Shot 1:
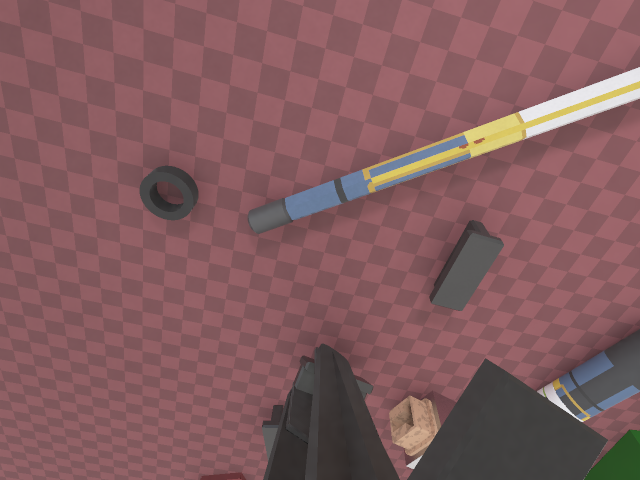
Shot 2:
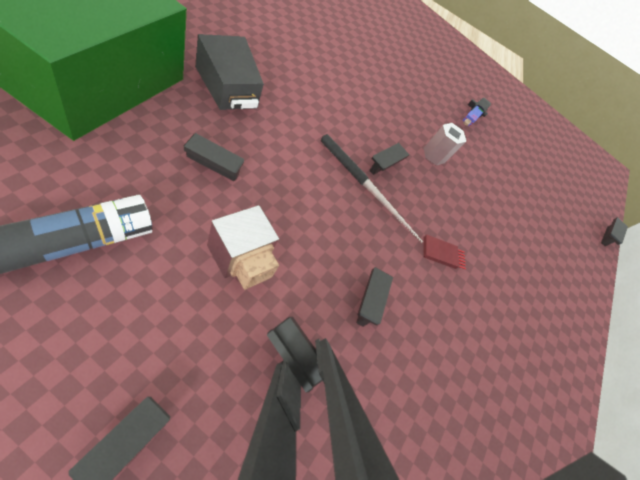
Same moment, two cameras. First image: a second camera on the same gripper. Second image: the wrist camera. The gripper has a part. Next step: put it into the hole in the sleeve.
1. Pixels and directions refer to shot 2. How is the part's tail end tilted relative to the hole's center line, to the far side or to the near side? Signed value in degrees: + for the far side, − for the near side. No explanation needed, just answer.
2
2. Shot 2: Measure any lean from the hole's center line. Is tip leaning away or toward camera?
toward
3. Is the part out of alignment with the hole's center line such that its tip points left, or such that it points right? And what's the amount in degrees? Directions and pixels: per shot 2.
Left, 6 degrees
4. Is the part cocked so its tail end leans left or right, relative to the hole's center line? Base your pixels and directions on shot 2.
Right
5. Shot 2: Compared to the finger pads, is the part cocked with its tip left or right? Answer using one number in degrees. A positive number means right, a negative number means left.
-9
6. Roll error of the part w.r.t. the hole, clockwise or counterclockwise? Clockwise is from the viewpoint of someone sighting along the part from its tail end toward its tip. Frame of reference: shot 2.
Counterclockwise
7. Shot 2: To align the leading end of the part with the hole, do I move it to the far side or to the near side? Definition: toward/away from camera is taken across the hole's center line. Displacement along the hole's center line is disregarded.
Far side
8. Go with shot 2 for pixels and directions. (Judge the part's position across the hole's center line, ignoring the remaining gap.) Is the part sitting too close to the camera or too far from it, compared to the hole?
Too close
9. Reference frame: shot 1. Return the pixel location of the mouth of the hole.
(401, 418)
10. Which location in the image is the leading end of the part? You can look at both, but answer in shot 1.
(364, 396)
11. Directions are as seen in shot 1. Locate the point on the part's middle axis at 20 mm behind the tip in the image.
(323, 380)
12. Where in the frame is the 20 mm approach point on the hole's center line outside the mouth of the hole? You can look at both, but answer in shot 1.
(366, 402)
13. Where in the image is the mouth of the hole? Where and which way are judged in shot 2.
(261, 277)
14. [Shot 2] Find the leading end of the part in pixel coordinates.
(280, 323)
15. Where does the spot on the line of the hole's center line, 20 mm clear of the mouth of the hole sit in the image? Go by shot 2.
(281, 313)
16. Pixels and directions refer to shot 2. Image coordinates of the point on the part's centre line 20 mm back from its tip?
(305, 360)
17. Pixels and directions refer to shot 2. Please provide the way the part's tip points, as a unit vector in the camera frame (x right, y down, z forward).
[-0.59, -0.78, 0.19]
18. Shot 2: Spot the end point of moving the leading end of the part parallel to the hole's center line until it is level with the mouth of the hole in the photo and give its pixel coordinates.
(255, 279)
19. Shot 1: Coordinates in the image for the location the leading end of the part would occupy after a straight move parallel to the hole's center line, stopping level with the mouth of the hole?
(406, 415)
